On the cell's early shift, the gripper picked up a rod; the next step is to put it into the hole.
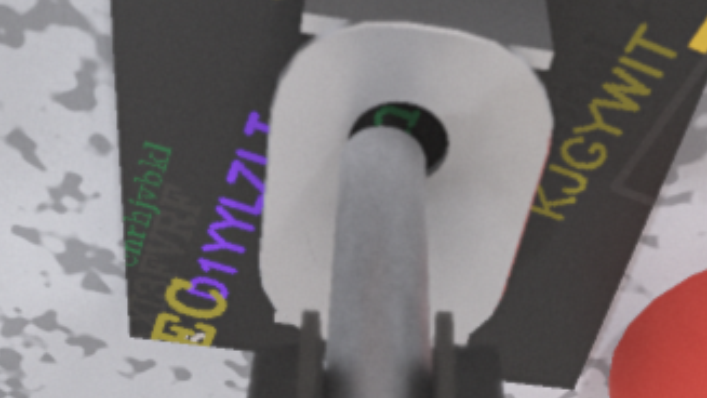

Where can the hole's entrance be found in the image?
(398, 144)

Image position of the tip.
(382, 156)

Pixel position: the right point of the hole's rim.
(449, 147)

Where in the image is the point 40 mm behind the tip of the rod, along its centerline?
(378, 338)

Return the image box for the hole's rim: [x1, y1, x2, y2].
[348, 101, 449, 184]

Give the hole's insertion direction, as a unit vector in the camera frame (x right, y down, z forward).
[0.02, -0.72, 0.69]

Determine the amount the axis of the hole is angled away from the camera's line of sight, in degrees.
36 deg

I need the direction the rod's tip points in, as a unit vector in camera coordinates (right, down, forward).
[-0.01, -0.70, 0.72]

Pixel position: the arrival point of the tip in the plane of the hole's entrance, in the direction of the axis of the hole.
(382, 151)

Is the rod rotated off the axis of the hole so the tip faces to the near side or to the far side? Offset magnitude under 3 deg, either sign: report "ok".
ok

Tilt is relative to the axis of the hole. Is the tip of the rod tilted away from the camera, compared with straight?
Yes

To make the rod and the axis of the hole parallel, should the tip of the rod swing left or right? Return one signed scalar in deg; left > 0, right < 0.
-1

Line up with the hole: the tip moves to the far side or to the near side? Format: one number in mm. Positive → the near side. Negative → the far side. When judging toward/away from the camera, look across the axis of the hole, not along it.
1

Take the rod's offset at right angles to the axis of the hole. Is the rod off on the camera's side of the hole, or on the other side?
the other side

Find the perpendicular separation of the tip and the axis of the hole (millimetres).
3 mm
